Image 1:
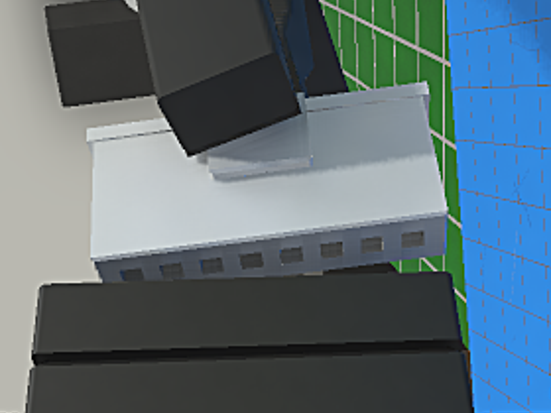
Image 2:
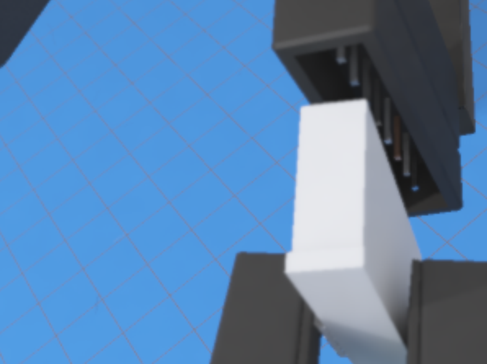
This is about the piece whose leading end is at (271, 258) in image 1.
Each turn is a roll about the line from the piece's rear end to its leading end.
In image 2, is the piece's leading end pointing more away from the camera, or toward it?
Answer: Away
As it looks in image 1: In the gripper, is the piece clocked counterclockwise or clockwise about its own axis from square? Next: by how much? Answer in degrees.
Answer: 12° clockwise
